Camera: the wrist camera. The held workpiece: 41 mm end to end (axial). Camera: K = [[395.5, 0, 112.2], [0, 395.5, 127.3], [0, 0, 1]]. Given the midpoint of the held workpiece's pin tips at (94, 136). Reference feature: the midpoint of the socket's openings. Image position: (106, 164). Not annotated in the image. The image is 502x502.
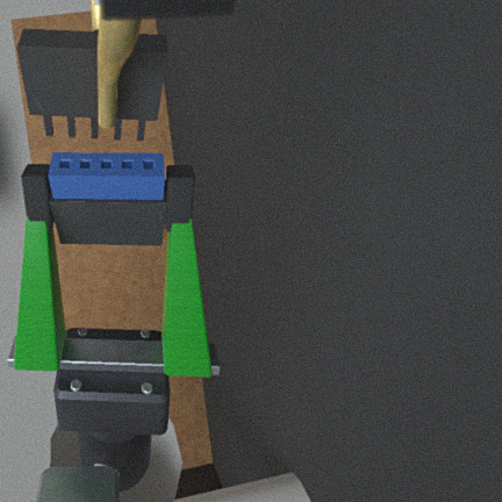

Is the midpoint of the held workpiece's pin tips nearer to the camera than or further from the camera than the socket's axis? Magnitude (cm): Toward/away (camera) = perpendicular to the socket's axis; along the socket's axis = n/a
further, 0.1 cm

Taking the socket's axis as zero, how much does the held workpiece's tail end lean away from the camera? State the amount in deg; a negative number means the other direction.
-3

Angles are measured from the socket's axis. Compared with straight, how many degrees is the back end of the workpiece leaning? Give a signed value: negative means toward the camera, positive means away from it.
-3°

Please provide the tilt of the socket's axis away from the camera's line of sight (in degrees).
40°

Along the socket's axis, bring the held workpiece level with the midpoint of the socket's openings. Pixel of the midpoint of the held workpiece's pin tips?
(97, 163)

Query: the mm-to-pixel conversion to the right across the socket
2.6

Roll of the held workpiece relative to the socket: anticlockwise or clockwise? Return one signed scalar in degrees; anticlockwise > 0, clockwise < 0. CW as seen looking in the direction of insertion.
0

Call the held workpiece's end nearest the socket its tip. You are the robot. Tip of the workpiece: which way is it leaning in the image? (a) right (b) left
b

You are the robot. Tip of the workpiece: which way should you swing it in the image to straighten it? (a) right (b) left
a

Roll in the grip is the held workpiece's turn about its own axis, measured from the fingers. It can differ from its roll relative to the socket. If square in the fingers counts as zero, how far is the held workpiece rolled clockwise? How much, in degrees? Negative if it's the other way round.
9

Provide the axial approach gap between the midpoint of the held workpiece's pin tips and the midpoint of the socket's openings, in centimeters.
1.5 cm

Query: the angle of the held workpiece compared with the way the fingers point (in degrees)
0°

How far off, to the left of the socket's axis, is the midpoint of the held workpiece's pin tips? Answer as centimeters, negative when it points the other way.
0.3
